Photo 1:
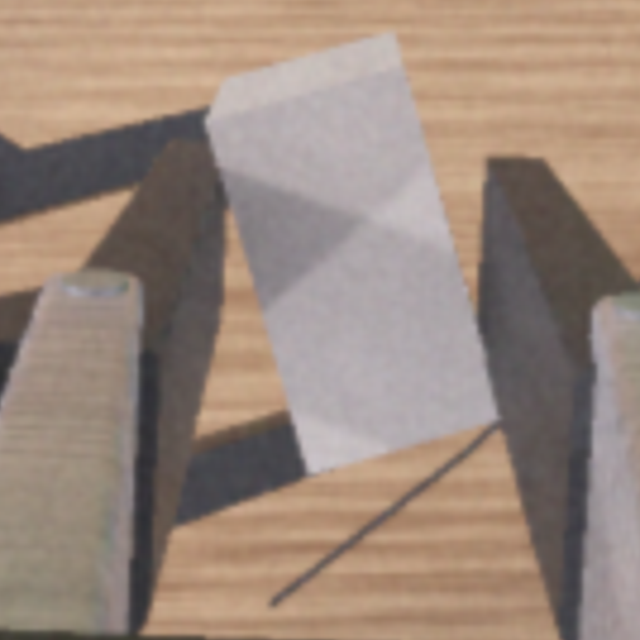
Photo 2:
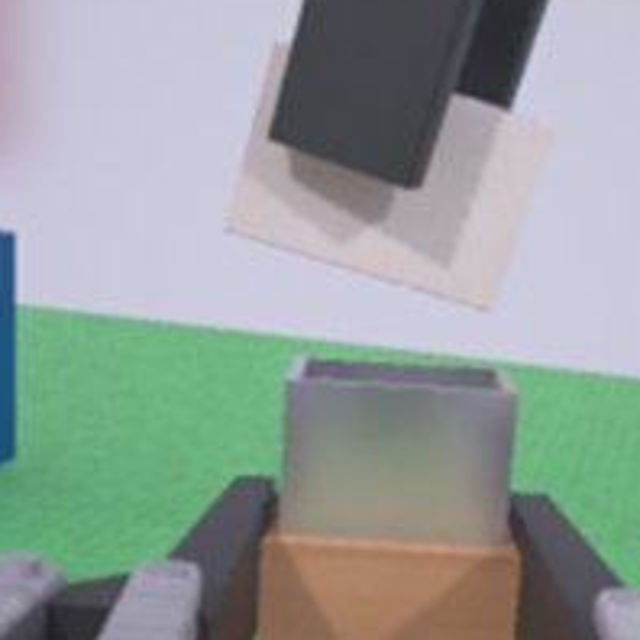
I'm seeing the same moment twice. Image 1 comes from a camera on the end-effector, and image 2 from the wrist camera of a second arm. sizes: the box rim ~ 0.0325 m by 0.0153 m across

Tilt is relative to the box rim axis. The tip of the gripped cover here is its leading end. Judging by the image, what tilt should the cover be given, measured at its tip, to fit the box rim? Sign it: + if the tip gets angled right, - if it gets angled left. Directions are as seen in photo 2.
14°
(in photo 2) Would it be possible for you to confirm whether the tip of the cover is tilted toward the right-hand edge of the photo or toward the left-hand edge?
It is tilted toward the left-hand edge.
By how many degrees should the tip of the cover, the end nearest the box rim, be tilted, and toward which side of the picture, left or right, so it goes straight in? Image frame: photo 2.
14° to the right
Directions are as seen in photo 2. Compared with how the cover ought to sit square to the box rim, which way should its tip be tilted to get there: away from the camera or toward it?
Toward it
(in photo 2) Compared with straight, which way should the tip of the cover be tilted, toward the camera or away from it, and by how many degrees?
Toward the camera, 4°
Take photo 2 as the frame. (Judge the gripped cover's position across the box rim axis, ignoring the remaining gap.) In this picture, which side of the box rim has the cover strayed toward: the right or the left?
It has strayed toward the left.
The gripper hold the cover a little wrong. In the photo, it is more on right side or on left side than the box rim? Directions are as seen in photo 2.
Left side
